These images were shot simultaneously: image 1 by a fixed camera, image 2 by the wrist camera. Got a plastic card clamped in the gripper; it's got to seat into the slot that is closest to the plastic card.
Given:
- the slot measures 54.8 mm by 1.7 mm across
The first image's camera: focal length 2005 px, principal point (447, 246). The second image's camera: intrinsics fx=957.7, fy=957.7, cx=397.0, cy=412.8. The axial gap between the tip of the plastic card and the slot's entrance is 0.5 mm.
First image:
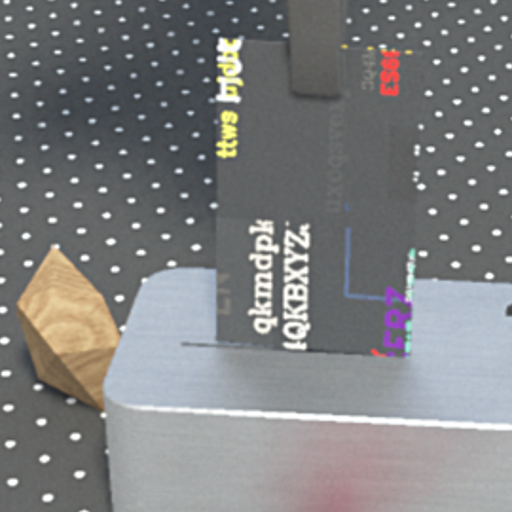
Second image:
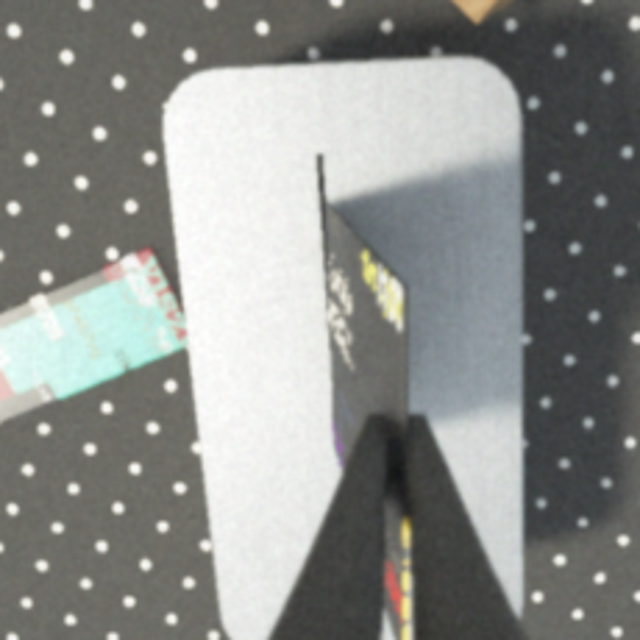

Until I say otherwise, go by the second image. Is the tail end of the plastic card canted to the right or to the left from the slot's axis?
Right
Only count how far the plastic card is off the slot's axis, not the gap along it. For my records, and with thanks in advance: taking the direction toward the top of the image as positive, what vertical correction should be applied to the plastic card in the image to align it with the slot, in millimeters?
+9.4 mm
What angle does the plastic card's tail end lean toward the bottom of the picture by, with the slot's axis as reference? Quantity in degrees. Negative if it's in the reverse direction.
+0.6
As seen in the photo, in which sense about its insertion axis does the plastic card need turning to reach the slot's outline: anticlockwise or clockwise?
anticlockwise
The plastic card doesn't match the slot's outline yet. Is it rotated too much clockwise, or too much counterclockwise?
It's rotated too much clockwise.
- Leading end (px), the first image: (312, 349)
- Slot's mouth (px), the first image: (278, 349)
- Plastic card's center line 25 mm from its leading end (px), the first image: (314, 264)
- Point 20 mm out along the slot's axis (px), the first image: (276, 286)
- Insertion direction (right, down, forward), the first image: [-0.02, 0.86, 0.50]
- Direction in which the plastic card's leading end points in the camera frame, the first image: [-0.05, 0.94, 0.34]
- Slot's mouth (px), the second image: (328, 286)
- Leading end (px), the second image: (331, 329)
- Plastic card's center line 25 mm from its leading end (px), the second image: (345, 361)
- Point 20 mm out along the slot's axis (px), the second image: (321, 306)
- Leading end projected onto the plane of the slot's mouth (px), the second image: (331, 329)
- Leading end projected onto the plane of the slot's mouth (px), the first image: (312, 350)
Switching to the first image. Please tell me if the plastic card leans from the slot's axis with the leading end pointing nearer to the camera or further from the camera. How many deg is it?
Nearer, 9.8°
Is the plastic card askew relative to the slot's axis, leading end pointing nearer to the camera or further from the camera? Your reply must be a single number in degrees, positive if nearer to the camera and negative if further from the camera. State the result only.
+9.8
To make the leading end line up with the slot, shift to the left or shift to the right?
Left
